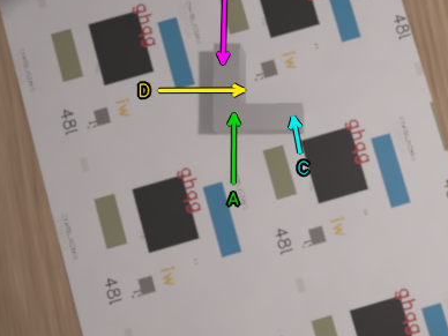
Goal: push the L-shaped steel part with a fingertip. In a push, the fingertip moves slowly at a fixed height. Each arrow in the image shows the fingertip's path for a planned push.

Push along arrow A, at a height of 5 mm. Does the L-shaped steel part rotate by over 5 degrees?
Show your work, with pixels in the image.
The push goes from (233, 182) to (234, 115).
In the image, it goes mostly up.
The center of mass is at (248, 102).
The push's line passes left of the center of mass.
Pushing up, left of the center of mass, turns it clockwise.
Answer: Yes
